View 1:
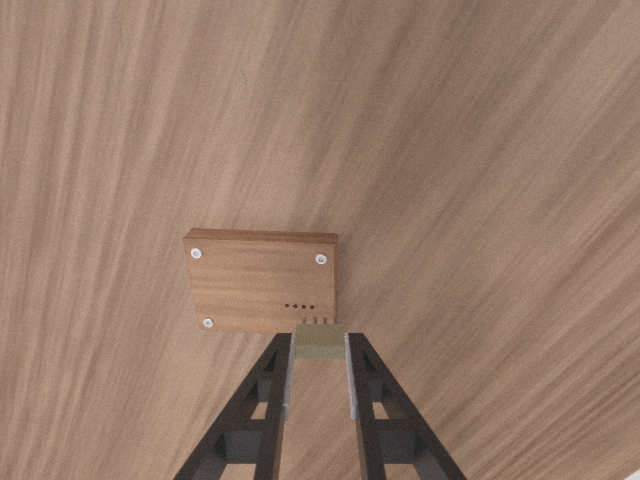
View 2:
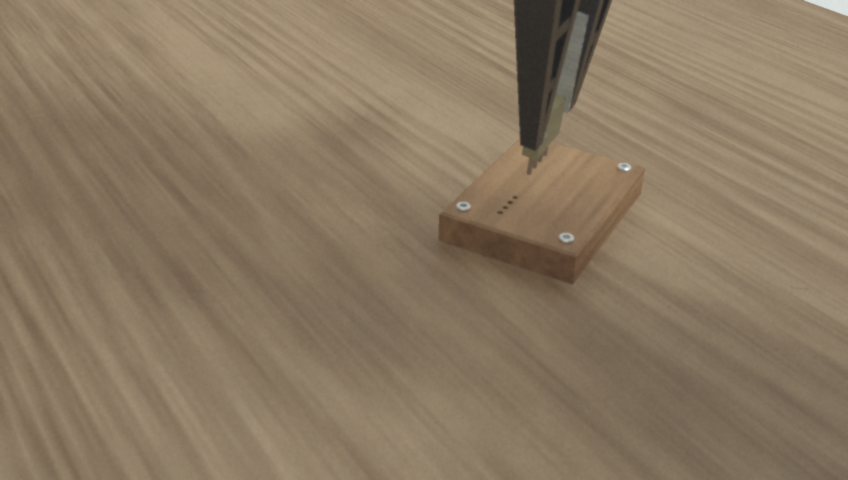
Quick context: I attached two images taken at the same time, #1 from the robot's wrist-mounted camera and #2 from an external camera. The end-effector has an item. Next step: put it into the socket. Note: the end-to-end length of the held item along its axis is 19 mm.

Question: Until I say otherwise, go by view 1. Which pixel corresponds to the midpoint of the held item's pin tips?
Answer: (319, 318)

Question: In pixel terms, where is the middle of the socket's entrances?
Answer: (299, 306)

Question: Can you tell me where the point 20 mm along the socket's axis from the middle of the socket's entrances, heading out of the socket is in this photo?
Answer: (290, 339)

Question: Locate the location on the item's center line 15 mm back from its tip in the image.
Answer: (319, 344)

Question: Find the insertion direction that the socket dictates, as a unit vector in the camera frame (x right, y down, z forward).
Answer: [0.11, -0.44, 0.89]

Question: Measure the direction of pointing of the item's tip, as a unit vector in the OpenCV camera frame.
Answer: [0.00, -0.33, 0.94]

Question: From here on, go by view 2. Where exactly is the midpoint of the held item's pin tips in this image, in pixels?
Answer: (536, 163)

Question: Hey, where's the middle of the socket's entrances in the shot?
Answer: (507, 204)

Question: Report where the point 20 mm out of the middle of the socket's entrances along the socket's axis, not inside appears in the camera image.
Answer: (511, 147)

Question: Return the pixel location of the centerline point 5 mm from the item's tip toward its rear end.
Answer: (539, 149)

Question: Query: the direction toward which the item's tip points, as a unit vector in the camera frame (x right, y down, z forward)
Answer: [-0.06, 0.73, 0.68]

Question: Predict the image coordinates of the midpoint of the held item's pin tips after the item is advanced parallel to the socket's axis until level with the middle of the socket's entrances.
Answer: (530, 233)

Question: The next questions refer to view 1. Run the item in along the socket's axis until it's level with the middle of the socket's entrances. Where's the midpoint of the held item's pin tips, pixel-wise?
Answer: (326, 281)

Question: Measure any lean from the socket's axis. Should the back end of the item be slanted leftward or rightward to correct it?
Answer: It should be slanted leftward.

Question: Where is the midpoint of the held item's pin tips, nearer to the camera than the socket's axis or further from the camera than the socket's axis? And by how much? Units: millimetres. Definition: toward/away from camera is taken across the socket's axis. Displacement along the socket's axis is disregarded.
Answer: Nearer, 15 mm

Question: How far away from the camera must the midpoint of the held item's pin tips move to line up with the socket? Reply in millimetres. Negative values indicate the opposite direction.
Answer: 15

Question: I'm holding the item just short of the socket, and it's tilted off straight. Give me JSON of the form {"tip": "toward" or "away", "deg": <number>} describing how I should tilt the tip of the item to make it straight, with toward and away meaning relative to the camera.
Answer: {"tip": "toward", "deg": 8}

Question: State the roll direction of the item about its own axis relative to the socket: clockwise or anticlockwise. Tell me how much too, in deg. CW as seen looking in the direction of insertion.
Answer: 0°
